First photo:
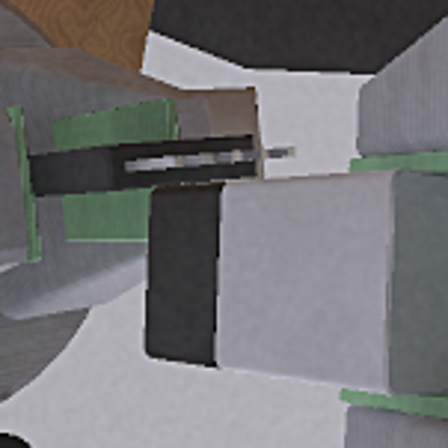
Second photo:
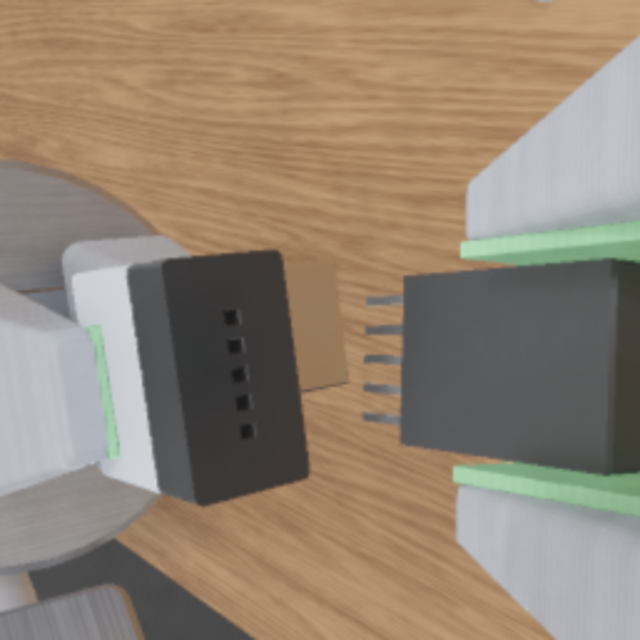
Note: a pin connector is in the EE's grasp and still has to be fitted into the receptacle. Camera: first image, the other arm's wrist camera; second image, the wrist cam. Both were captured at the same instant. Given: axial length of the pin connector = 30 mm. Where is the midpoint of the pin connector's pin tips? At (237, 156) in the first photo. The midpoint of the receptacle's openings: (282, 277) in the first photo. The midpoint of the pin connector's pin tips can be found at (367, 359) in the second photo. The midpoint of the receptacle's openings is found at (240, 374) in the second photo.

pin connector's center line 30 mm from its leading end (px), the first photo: (64, 174)
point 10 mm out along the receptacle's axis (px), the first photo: (207, 274)
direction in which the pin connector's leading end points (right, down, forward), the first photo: [0.67, 0.02, -0.74]
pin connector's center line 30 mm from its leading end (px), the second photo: (626, 367)
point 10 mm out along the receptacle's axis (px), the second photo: (296, 378)
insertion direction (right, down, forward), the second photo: [-0.65, -0.01, 0.76]
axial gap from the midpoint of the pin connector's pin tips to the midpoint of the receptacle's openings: 6.7 mm
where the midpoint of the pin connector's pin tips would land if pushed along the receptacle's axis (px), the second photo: (328, 357)
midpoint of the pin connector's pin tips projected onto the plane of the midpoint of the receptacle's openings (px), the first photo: (288, 150)

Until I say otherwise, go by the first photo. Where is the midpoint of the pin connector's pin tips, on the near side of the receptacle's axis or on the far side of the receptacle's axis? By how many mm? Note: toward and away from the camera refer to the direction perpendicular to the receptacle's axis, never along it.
far side, 1.0 mm

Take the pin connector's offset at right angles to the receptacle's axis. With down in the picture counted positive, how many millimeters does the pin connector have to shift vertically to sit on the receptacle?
8.9 mm

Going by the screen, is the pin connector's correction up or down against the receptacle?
The correction is down on the screen.

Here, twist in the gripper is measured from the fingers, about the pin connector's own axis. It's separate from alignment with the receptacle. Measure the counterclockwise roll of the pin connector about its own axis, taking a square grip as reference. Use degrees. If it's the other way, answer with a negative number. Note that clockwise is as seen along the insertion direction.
0

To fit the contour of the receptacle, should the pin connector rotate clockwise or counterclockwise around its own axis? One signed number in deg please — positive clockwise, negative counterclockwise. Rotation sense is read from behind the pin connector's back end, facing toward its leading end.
-10

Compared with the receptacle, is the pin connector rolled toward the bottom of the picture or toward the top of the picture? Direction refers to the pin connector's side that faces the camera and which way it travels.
down
